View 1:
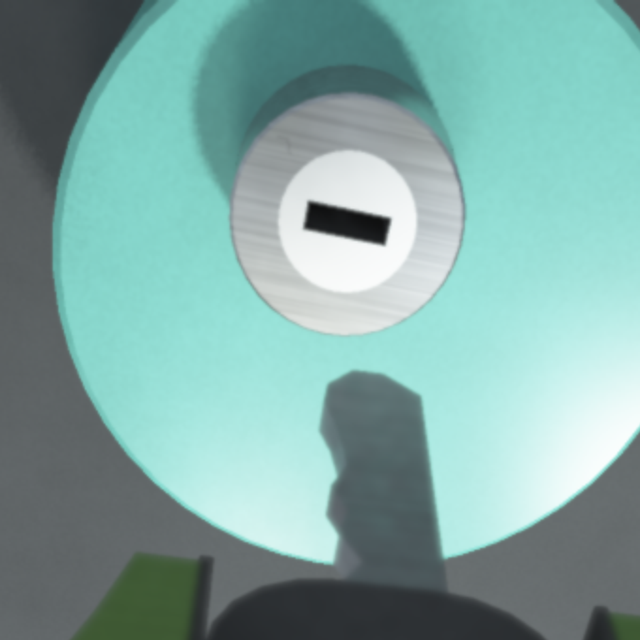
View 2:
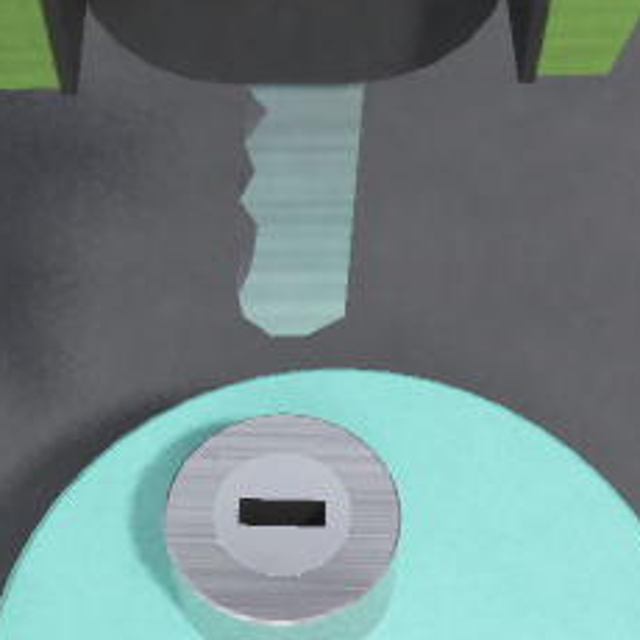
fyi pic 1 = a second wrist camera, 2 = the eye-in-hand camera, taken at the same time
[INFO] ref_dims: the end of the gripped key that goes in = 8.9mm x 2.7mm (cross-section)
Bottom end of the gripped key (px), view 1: (365, 385)
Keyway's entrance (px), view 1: (347, 223)
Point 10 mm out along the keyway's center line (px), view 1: (348, 255)
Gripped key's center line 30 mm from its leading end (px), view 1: (381, 602)
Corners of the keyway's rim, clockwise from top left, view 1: (307, 199), (392, 217), (386, 247), (302, 229)
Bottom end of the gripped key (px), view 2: (288, 321)
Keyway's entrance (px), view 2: (282, 512)
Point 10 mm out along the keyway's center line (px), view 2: (279, 466)
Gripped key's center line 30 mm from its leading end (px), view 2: (291, 66)
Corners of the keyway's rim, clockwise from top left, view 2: (239, 498), (326, 500), (325, 527), (237, 525)
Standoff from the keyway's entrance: 37.0 mm
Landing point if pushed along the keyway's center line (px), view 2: (295, 526)
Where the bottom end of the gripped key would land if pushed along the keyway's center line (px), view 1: (357, 240)
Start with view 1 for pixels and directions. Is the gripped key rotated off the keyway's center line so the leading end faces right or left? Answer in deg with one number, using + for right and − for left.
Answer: -1
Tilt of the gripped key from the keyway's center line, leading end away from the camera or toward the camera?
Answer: Toward
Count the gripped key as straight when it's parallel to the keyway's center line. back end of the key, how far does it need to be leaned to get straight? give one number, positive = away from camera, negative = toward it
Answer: -4°
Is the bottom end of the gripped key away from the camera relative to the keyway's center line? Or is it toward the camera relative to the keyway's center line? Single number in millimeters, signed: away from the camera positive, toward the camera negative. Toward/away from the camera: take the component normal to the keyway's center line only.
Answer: 1.9
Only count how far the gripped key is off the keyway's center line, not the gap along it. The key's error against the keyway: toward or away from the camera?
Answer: Away
